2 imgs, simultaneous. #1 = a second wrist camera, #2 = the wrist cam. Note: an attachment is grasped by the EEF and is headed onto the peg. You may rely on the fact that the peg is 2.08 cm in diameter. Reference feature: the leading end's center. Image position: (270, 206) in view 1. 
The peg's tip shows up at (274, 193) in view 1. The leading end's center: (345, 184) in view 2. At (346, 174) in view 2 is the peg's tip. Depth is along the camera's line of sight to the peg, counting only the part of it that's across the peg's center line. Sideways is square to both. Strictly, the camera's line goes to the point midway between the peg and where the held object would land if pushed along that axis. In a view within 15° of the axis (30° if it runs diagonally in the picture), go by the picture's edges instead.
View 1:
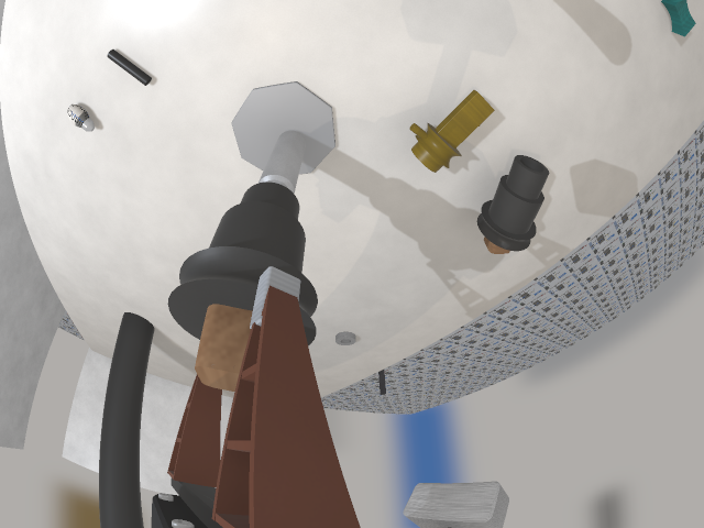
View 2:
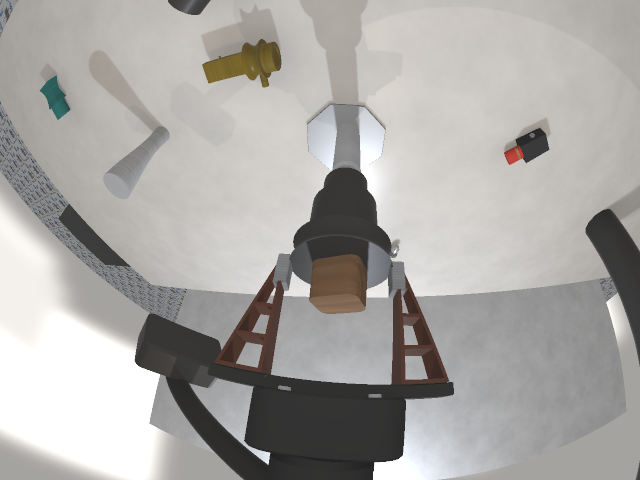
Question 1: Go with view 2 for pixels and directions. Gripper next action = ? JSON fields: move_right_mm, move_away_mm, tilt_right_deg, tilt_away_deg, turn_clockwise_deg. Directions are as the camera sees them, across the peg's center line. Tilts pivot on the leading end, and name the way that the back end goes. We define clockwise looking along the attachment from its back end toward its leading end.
{"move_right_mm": 0.0, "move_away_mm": 0.0, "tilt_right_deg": 0, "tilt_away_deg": 0, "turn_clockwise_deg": 0}
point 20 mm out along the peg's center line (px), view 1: (267, 216)
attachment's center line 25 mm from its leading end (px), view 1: (260, 241)
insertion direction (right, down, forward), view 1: [-0.03, -0.75, 0.66]
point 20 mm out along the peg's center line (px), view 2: (345, 192)
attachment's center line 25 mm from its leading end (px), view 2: (344, 210)
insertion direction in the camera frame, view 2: [0.11, -0.79, 0.61]
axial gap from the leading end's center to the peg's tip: 11.8 mm
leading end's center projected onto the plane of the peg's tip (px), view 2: (346, 174)
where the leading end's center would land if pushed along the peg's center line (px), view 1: (274, 193)
